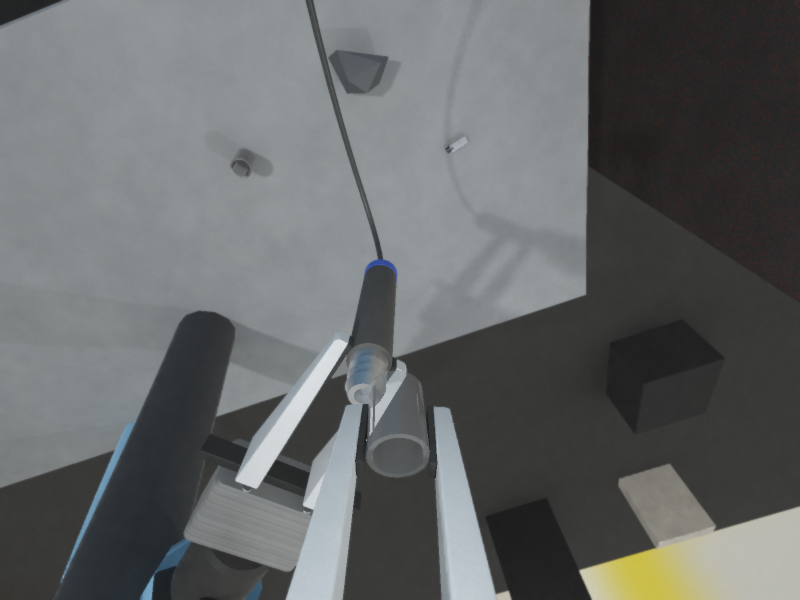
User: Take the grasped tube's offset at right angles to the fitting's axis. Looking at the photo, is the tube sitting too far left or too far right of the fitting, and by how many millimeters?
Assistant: Too far right, 12.2 mm
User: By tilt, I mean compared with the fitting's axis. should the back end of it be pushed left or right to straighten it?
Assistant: left
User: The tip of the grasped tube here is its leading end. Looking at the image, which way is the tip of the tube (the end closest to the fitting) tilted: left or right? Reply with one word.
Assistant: left
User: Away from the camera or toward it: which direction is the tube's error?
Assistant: Toward the camera.
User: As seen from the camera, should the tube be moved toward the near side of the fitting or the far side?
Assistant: far
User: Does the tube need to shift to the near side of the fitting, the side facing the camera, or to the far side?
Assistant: far
